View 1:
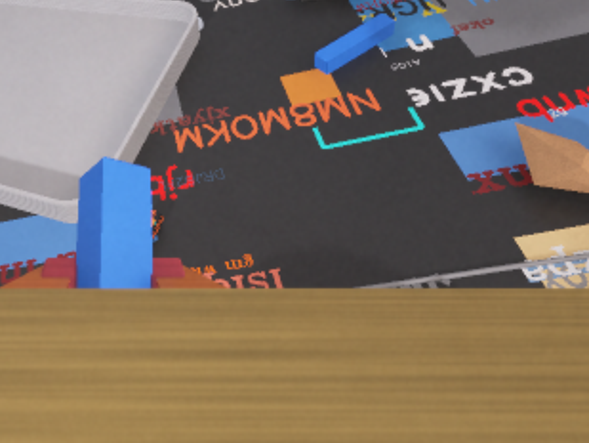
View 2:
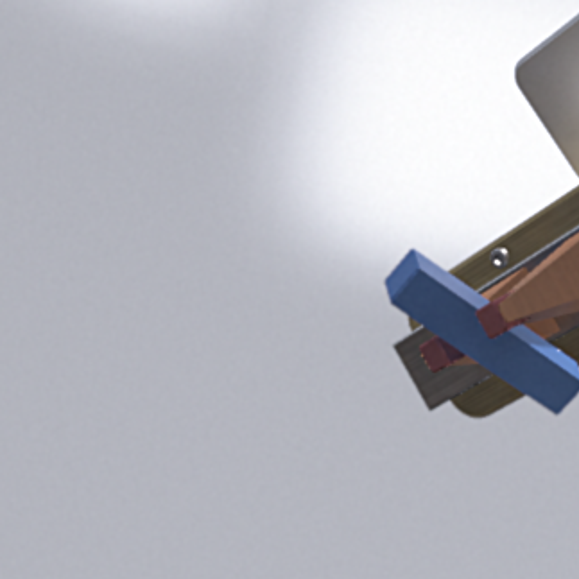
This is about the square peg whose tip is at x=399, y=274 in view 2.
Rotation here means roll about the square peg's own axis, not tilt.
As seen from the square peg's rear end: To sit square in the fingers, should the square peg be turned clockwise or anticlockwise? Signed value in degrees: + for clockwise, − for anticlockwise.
-28.2
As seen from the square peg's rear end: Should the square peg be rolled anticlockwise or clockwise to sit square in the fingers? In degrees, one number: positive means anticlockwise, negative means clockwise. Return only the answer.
28.2
